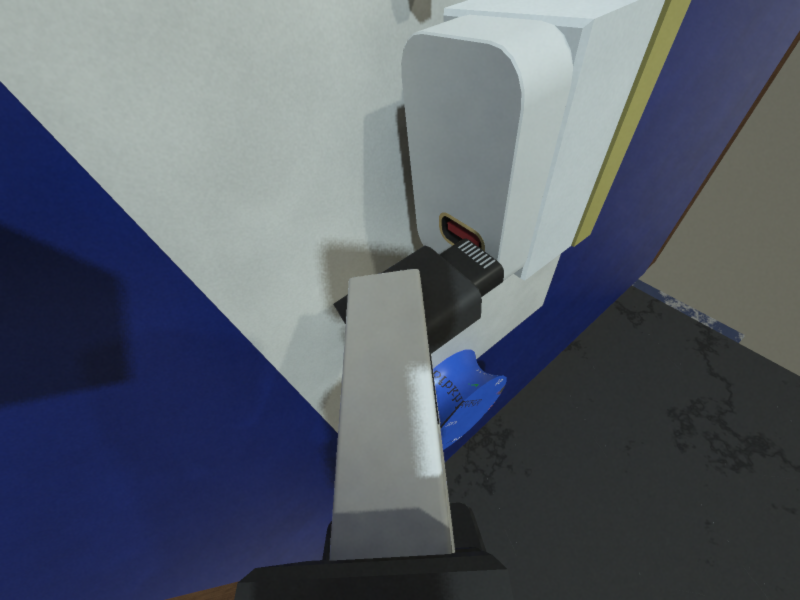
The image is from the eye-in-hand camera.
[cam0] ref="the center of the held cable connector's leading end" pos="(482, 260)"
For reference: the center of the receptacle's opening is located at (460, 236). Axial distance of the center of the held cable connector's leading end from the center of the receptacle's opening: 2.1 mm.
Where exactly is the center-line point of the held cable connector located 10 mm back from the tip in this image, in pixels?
(452, 280)
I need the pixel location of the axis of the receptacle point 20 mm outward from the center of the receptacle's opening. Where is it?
(403, 272)
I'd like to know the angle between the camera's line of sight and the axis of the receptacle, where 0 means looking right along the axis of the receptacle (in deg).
57
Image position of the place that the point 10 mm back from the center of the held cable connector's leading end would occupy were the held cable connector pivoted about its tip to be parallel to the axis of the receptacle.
(453, 279)
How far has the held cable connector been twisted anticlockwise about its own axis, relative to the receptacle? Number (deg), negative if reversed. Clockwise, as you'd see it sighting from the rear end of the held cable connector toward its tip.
-1
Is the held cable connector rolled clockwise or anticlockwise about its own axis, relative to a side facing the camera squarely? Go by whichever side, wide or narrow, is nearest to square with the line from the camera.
Anticlockwise
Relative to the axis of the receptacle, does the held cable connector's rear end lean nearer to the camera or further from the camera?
Further
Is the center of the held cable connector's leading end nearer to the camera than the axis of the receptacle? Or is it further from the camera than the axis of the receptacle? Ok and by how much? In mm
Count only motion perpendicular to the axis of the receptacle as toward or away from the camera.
5.9 mm nearer
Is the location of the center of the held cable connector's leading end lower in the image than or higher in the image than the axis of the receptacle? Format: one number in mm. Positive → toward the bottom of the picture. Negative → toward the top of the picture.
8.5
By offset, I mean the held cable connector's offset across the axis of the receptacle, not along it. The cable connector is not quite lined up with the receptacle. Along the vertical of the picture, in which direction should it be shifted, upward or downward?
Upward
